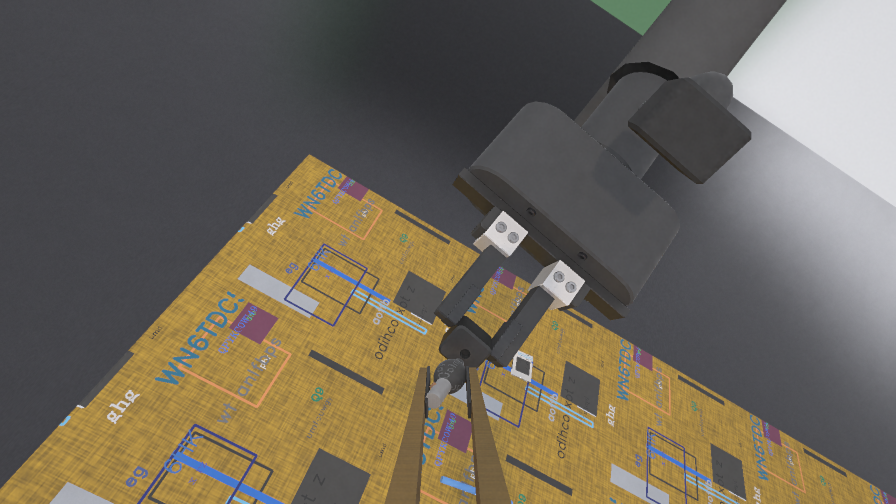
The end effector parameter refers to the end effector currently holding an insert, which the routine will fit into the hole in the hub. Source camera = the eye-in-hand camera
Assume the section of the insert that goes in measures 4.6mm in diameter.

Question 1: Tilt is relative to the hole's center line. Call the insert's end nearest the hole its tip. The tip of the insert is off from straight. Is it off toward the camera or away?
toward

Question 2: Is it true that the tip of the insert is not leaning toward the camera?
No

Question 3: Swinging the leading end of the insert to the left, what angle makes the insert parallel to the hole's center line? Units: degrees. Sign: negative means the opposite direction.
10

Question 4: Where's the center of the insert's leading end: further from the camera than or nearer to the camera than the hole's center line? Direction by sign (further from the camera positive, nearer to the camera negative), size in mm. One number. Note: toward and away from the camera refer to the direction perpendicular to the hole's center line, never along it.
0

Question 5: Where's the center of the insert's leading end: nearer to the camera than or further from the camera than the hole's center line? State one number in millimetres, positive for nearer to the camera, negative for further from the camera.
0
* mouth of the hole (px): [465, 354]
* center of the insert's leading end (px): [459, 363]
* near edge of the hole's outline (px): [466, 349]
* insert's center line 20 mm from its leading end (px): [445, 382]
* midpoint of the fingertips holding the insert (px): [448, 373]
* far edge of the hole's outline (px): [463, 358]
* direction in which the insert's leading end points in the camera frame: [0.29, -0.18, 0.94]
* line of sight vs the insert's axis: 28 degrees
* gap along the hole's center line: 11 mm
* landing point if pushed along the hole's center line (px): [461, 354]
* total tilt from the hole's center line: 10 degrees
